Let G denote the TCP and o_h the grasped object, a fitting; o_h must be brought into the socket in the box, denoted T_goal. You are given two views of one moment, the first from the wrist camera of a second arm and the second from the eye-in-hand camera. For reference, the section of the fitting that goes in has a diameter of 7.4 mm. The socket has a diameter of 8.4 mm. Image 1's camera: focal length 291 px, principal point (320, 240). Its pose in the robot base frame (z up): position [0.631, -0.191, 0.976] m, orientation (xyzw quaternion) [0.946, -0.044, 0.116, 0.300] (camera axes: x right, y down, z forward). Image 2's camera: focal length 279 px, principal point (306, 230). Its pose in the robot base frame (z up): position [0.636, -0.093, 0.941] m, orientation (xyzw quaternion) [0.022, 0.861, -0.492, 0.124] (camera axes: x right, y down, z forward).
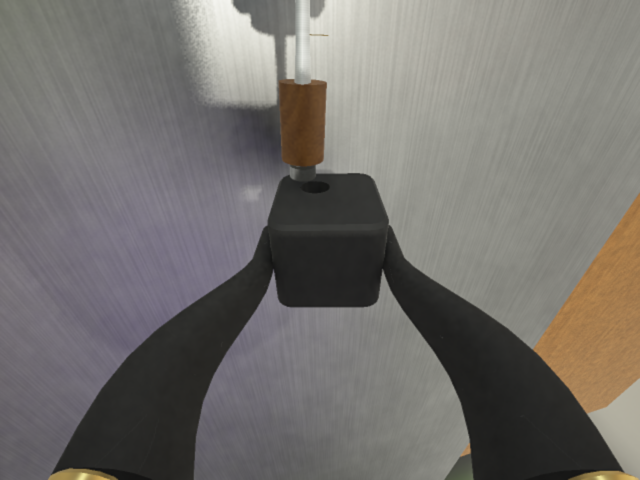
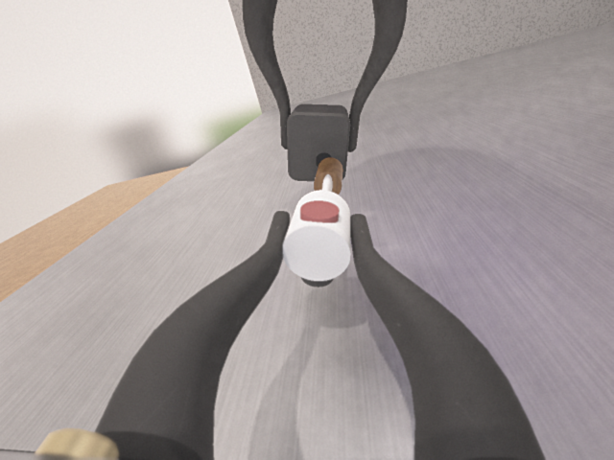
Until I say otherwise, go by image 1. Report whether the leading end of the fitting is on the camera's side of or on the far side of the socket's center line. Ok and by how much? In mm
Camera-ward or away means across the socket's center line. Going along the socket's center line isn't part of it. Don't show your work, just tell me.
far side, 1.9 mm
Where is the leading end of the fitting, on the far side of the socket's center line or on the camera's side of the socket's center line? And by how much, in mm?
far side, 1.9 mm
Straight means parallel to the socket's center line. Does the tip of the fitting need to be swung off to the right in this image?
Yes.
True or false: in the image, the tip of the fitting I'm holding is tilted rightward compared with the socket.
False
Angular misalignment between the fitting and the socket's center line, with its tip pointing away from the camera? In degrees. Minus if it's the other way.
0
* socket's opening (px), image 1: (315, 187)
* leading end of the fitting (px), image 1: (302, 176)
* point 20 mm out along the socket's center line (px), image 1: (313, 111)
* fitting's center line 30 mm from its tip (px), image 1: (302, 52)
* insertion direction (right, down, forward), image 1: [0.02, 0.83, 0.56]
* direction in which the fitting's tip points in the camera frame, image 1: [-0.03, 0.82, 0.57]
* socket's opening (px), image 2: (323, 161)
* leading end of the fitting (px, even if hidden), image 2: (330, 166)
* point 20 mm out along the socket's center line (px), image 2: (322, 176)
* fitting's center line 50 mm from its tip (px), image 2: (322, 217)
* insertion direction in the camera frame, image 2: [0.08, -0.53, 0.84]
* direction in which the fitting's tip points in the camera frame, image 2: [0.13, -0.52, 0.84]
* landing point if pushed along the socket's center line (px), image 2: (330, 164)
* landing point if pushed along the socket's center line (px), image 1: (303, 184)
